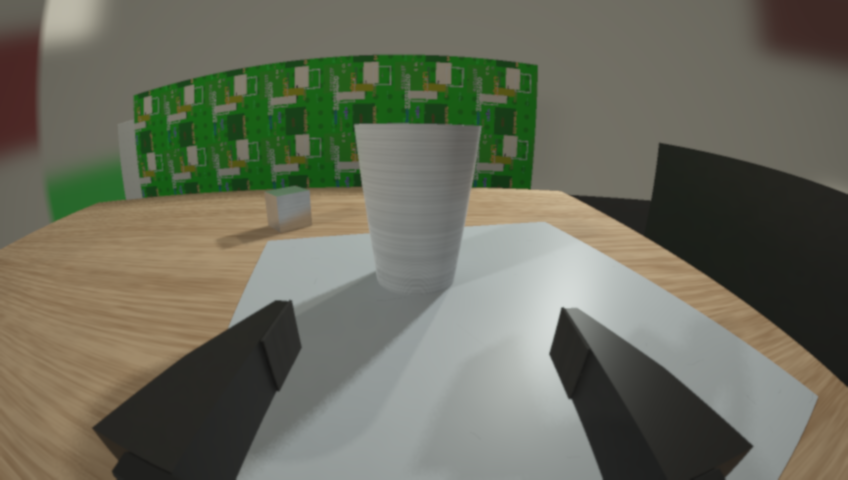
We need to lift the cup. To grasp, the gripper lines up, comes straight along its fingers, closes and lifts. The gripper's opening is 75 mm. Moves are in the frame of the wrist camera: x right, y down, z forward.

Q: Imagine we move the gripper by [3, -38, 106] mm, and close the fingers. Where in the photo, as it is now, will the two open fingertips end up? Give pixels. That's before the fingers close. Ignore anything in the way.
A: [368, 217] and [492, 220]

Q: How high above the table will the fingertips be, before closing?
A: 49 mm

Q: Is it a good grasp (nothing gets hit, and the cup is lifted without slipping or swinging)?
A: No.

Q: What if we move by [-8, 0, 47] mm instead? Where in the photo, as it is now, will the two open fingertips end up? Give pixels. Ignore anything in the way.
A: [321, 297] and [495, 302]

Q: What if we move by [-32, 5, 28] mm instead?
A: [252, 313] and [440, 326]
